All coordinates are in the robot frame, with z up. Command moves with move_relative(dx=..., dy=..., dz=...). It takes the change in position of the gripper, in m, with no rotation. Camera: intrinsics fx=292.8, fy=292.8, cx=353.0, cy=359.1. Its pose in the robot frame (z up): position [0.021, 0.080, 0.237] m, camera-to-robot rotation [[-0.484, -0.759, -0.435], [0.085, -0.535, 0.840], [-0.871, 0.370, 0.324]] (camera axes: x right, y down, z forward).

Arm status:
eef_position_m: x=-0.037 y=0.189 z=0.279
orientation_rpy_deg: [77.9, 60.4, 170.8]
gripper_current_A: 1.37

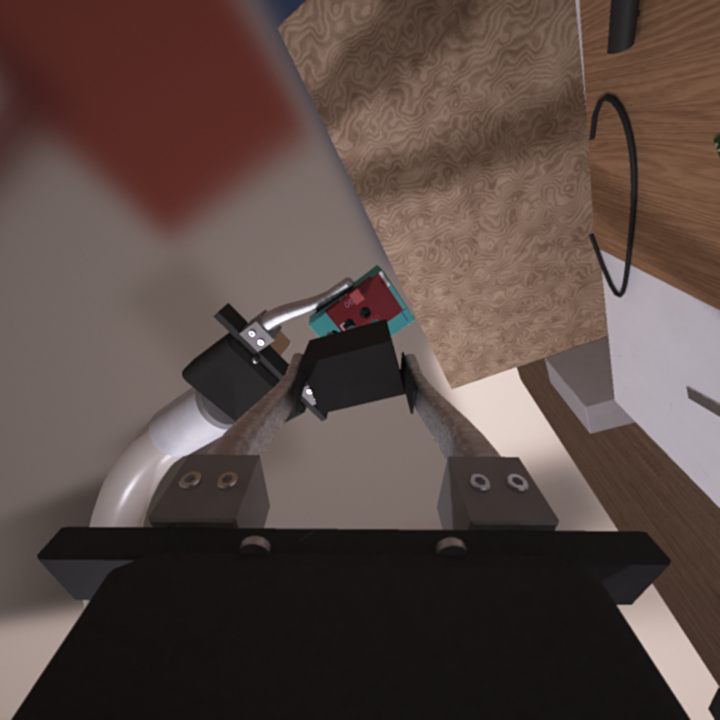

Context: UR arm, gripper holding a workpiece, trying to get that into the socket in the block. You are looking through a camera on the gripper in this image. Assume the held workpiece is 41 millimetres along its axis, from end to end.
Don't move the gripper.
move_relative(dx=0.000, dy=0.000, dz=0.000)

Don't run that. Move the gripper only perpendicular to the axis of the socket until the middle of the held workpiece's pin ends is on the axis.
move_relative(dx=-0.007, dy=0.000, dz=0.000)
